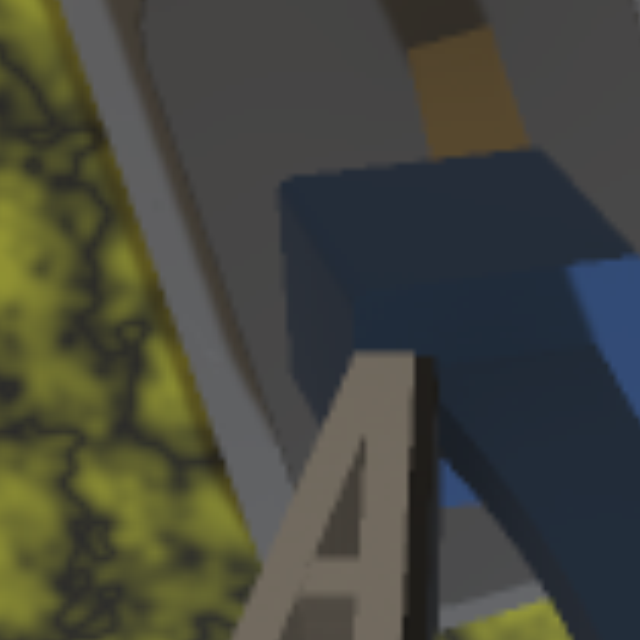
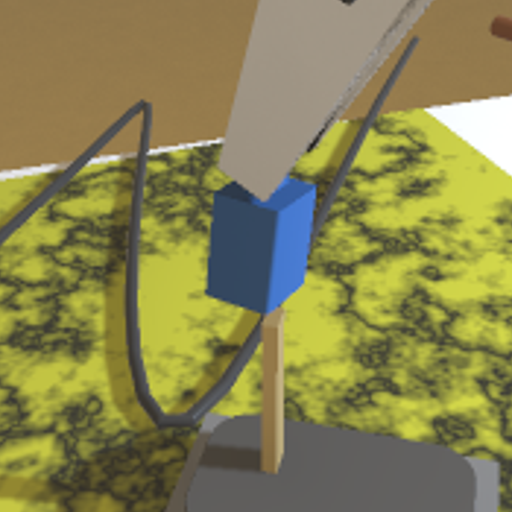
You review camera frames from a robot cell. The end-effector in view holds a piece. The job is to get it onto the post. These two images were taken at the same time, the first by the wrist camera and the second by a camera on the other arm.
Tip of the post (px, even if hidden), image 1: (499,221)
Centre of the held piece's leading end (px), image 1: (418,264)
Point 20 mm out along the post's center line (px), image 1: (530,333)
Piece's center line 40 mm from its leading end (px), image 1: (621,545)
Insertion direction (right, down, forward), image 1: [-0.10, -0.38, 0.92]
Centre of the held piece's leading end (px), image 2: (255,289)
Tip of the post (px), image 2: (273,316)
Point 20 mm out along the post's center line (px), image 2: (273,227)
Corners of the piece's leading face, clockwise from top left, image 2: (203,295), (244,264), (305,283), (267,317)
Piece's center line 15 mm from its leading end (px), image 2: (263,213)
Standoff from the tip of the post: 10 mm
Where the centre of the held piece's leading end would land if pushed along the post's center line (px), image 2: (256,331)
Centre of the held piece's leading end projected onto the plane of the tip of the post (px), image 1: (409,214)
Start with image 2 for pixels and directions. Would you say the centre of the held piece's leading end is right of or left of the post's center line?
Left
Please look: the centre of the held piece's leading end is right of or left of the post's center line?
Left
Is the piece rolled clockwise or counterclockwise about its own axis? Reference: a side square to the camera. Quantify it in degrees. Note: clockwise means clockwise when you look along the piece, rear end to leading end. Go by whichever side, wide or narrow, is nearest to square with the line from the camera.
Clockwise, 24 degrees
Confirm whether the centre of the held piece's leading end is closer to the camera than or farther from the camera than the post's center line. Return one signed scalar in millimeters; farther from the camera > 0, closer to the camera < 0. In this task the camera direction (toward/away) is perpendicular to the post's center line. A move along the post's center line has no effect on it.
-4
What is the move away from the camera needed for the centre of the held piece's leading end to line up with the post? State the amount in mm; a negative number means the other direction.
4
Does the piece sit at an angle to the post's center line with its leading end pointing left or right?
Left
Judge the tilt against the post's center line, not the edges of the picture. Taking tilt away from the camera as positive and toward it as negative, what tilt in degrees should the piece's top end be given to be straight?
-8°
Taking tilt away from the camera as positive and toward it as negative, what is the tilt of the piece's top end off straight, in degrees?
+8°
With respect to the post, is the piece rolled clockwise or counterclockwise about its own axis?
Clockwise
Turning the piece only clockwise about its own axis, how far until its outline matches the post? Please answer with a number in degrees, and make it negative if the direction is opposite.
-14
